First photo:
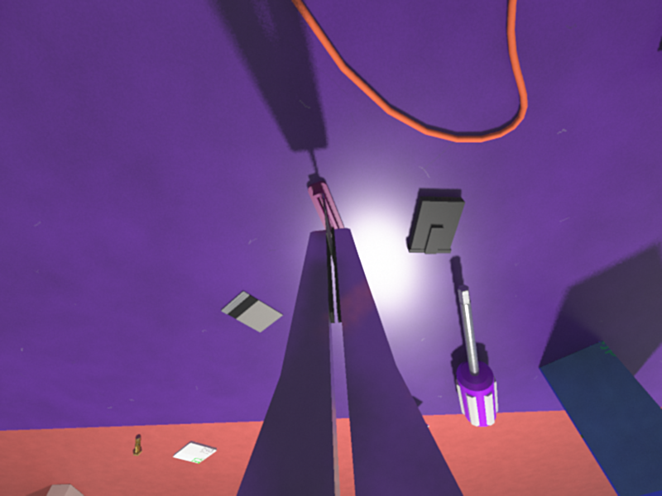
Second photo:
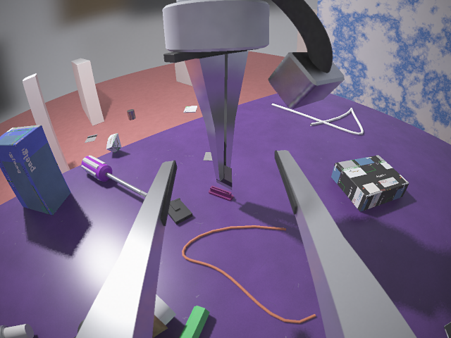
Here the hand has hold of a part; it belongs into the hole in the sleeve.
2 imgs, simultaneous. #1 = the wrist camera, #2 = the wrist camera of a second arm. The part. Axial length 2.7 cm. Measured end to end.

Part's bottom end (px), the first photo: (328, 216)
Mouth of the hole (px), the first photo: (327, 217)
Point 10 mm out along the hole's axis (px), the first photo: (328, 230)
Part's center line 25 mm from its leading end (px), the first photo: (331, 253)
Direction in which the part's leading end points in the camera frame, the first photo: [-0.06, -0.59, 0.81]
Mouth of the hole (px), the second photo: (220, 190)
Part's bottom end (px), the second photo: (224, 186)
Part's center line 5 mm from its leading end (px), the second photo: (224, 182)
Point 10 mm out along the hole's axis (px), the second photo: (220, 182)
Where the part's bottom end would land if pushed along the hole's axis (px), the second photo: (224, 192)
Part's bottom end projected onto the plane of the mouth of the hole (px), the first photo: (327, 204)
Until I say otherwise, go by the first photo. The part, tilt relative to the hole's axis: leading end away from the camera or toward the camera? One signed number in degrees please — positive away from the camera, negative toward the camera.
0
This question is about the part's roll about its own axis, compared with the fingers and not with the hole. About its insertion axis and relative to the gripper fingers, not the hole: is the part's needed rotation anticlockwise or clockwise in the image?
clockwise
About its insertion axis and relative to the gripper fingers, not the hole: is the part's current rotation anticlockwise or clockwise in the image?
anticlockwise
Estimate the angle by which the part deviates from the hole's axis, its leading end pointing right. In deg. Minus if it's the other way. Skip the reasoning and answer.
-1
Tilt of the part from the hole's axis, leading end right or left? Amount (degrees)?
Left, 1°
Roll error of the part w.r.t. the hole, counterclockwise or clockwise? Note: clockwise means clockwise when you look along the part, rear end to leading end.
Clockwise
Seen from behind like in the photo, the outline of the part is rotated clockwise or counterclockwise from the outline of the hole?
clockwise
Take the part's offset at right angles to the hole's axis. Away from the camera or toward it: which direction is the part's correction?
Away from the camera.
